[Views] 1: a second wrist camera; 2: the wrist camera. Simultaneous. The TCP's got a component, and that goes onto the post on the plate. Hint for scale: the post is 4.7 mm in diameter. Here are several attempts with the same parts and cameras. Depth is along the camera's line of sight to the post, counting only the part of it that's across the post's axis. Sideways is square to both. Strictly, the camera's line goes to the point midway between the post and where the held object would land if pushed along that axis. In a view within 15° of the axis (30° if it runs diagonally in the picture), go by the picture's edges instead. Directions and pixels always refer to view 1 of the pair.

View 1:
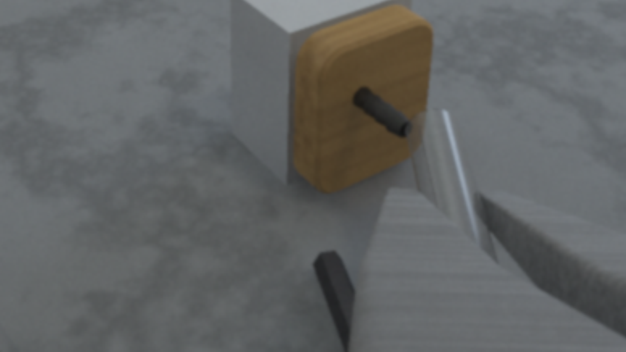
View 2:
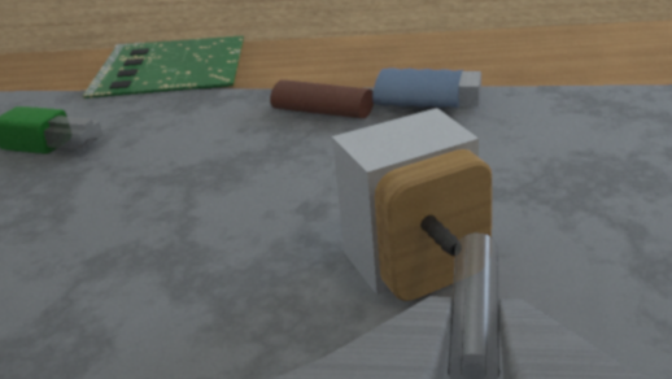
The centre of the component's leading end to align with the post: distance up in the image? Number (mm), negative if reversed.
-3
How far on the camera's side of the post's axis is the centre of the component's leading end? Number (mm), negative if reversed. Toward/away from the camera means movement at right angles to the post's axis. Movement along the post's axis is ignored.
-3

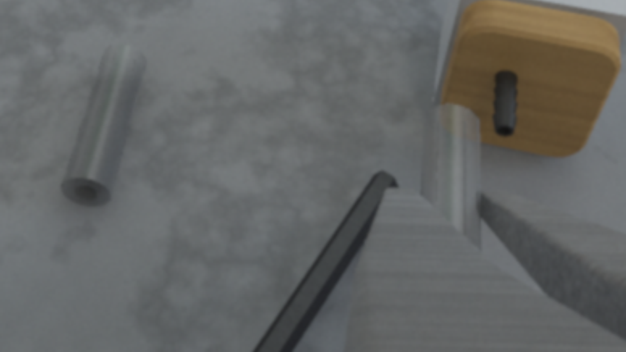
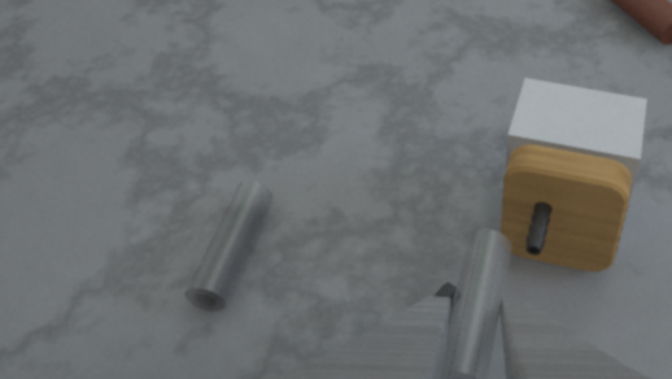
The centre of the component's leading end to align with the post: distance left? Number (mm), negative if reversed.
-10
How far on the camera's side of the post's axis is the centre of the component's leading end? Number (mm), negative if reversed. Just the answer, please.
4
